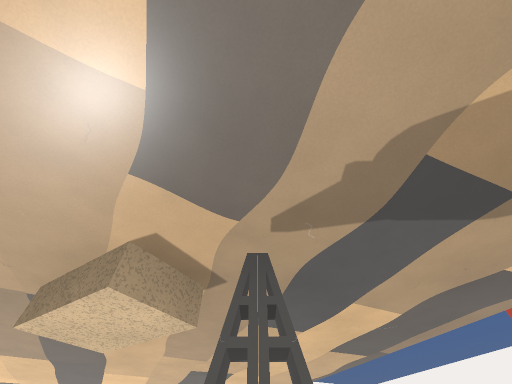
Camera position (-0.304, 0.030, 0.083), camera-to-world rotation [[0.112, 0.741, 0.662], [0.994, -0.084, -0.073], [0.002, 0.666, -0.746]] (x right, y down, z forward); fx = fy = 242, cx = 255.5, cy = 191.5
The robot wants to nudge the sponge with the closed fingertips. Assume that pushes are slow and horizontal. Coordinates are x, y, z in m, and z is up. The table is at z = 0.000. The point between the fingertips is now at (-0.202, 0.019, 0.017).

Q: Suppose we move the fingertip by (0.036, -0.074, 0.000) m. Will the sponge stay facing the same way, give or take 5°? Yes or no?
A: Yes

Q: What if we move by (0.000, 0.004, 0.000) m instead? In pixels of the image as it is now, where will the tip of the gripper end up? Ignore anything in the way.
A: (265, 258)

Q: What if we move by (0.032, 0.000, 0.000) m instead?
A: (263, 290)
